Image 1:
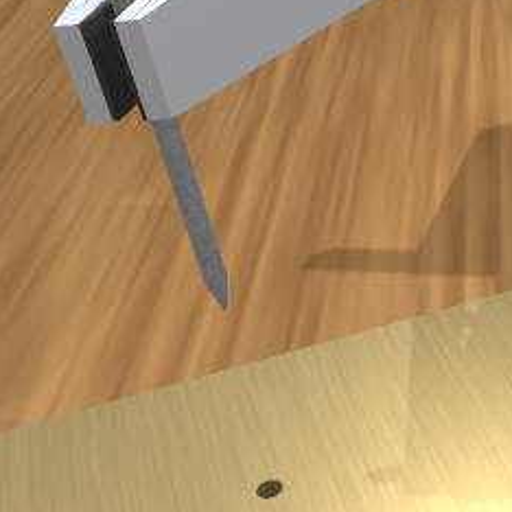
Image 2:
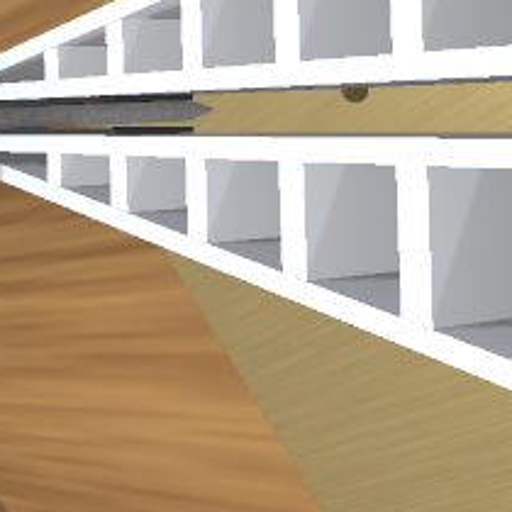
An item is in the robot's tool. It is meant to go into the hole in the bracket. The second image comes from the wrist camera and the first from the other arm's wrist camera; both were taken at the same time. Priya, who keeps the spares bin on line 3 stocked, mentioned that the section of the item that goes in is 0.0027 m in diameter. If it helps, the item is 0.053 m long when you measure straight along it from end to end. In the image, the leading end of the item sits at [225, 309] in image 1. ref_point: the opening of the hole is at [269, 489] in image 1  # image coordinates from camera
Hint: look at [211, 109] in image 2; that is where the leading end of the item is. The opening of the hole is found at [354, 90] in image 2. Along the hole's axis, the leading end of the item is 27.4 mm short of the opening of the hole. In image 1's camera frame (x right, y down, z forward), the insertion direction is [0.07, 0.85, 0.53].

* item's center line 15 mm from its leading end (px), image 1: [188, 195]
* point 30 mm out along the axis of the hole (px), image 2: [195, 111]
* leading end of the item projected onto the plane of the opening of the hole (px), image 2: [356, 90]
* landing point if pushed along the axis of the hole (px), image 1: [270, 488]
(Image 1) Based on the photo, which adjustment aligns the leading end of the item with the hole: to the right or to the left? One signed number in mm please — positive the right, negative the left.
-0.1
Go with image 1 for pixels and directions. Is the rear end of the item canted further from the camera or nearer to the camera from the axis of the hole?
further
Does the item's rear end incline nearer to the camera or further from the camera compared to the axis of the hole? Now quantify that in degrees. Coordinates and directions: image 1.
2° further
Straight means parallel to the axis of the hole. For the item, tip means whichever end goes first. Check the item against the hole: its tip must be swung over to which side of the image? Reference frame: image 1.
Left
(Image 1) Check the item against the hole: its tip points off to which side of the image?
Right
